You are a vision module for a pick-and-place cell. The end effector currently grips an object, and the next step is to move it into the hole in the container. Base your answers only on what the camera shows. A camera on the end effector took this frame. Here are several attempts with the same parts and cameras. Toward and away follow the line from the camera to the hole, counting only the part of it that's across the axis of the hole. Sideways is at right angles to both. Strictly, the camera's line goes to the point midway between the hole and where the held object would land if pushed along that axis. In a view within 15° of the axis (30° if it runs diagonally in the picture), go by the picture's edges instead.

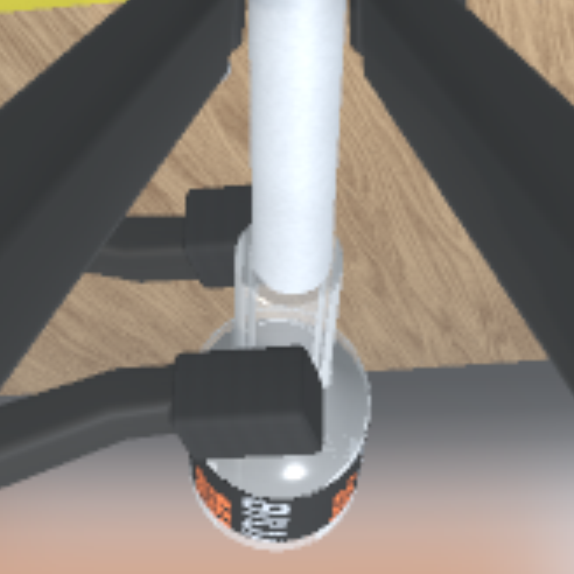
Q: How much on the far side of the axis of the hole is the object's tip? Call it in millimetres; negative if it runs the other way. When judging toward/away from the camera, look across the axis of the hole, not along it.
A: -6.2
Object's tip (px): [292, 257]
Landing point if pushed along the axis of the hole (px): [288, 305]

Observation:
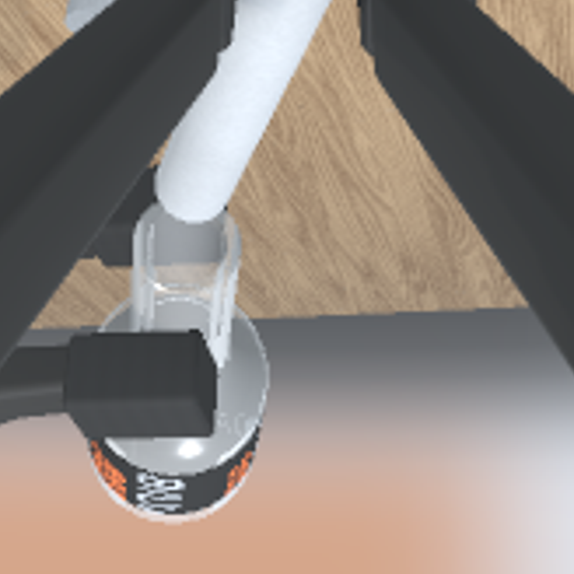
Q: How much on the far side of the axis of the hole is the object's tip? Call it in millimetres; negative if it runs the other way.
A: 2.1
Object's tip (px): [193, 184]
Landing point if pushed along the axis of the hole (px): [189, 227]

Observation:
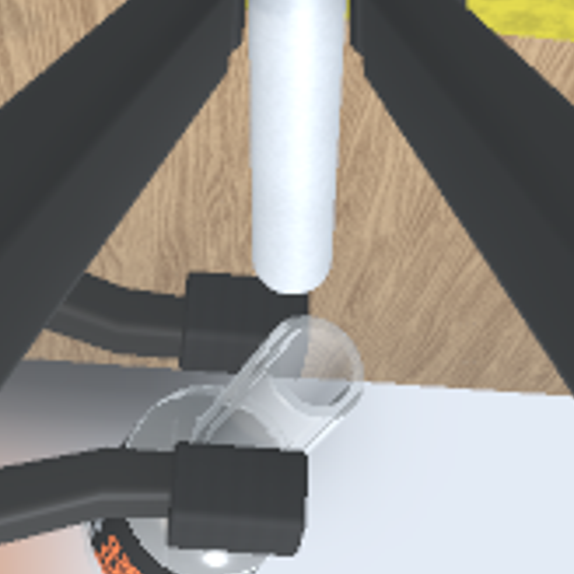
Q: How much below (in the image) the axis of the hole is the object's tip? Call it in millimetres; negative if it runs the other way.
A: -2.6
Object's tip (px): [292, 257]
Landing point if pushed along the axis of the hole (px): [231, 334]

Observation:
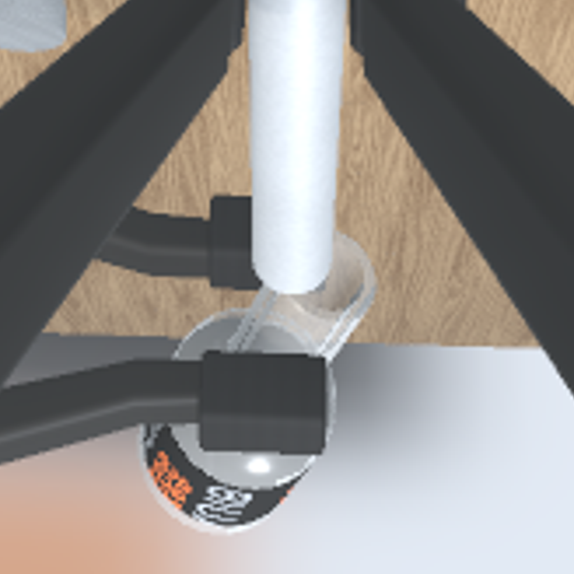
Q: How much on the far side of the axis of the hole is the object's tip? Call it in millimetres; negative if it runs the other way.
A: -15.1
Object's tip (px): [292, 257]
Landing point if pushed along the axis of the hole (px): [240, 344]

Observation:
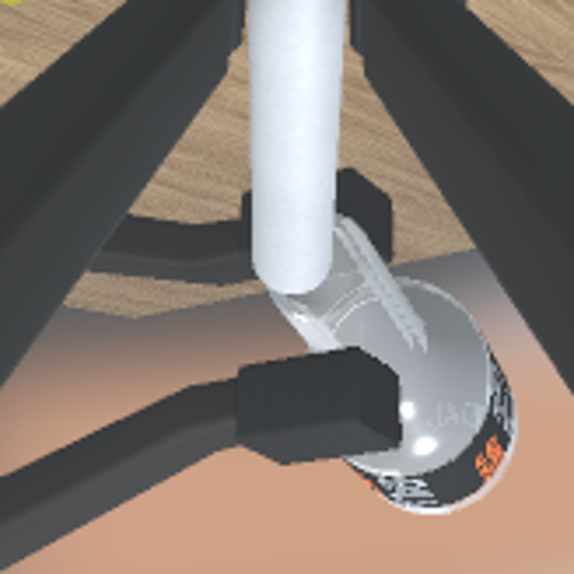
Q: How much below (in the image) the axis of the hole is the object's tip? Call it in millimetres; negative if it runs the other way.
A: 1.8
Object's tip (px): [292, 257]
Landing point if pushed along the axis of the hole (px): [309, 280]
